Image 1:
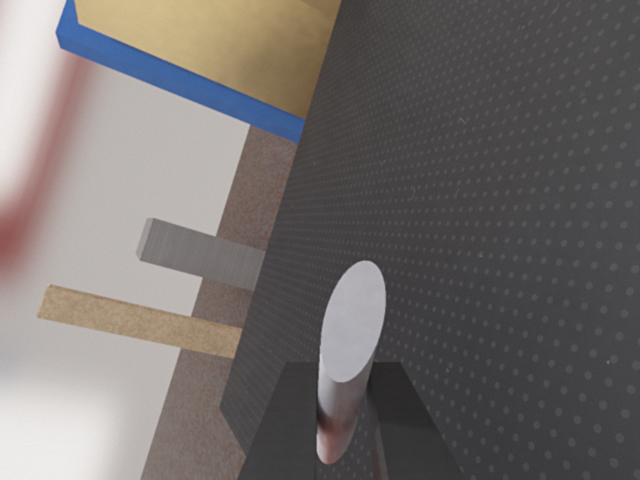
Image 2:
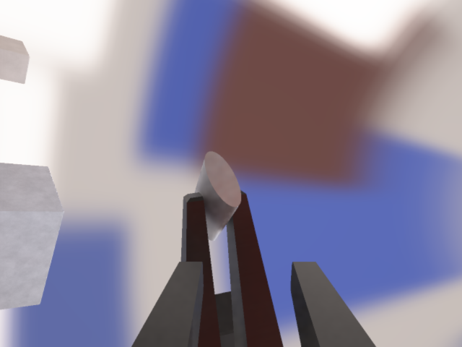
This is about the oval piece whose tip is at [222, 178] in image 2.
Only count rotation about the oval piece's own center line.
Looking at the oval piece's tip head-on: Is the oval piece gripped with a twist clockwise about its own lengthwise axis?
No
